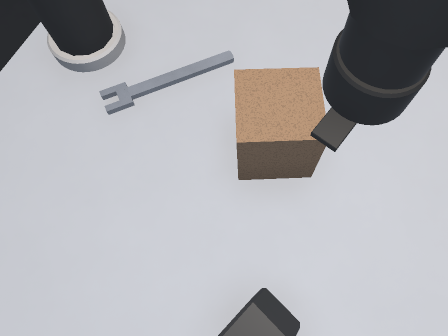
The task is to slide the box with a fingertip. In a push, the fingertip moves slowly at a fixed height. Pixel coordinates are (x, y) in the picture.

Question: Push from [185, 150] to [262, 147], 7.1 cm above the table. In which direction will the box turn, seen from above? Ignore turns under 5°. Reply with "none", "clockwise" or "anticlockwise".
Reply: anticlockwise
